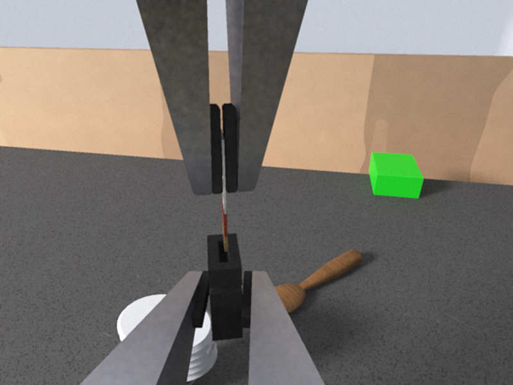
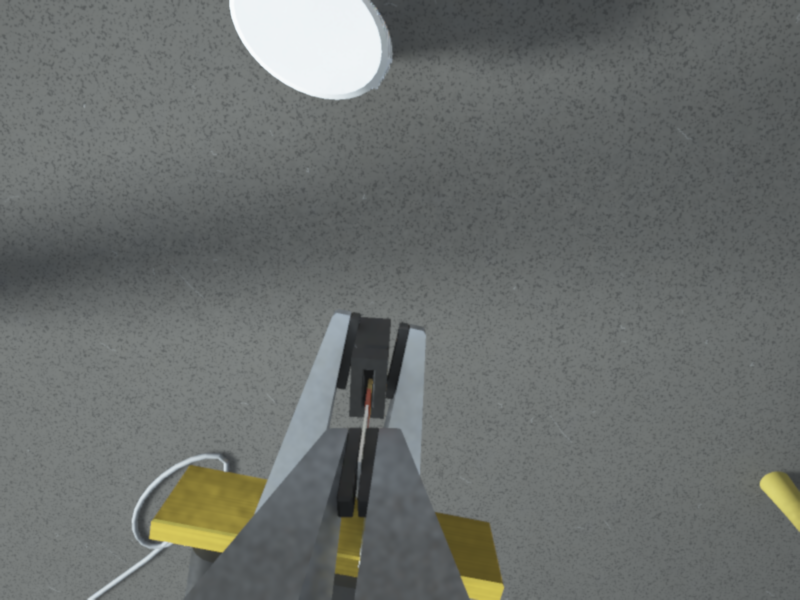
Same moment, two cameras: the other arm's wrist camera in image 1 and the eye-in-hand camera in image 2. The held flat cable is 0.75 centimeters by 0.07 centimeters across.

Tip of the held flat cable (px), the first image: x=225, y=242
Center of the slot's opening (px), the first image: x=223, y=250
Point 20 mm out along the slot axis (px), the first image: x=220, y=174
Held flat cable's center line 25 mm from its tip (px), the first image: x=222, y=142
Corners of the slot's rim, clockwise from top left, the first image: x=218, y=240, x=226, y=239, x=228, y=261, x=219, y=261
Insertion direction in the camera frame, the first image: [-0.01, 0.90, 0.43]
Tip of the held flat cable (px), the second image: x=369, y=394
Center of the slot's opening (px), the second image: x=367, y=388
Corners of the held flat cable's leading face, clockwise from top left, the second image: x=368, y=378, x=372, y=378, x=370, y=410, x=367, y=409
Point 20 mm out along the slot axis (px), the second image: x=359, y=446
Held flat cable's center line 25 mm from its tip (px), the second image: x=359, y=473
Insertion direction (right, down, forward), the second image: [0.02, -0.35, 0.94]
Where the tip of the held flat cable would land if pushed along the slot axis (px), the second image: x=370, y=389
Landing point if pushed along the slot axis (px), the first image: x=225, y=250
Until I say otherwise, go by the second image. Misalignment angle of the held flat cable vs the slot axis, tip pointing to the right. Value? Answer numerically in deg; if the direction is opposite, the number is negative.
0
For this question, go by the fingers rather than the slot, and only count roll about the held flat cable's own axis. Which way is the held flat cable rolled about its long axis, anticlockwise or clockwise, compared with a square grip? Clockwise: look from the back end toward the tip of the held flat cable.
Clockwise
